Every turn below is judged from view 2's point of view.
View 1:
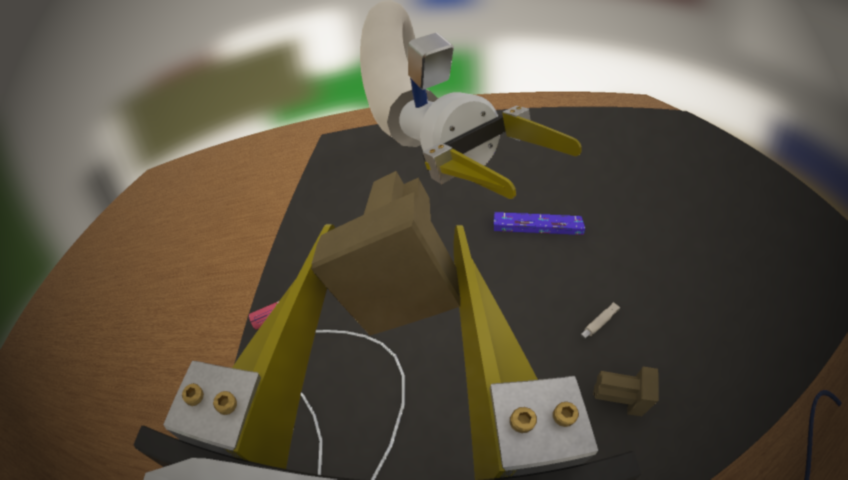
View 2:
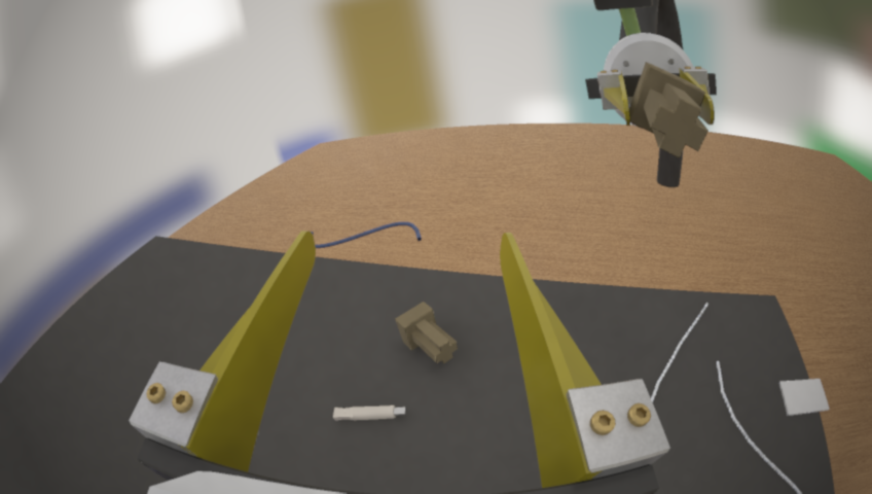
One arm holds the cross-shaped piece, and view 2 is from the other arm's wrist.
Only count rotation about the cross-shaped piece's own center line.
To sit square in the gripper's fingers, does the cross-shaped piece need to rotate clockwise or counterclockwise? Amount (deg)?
27° counterclockwise
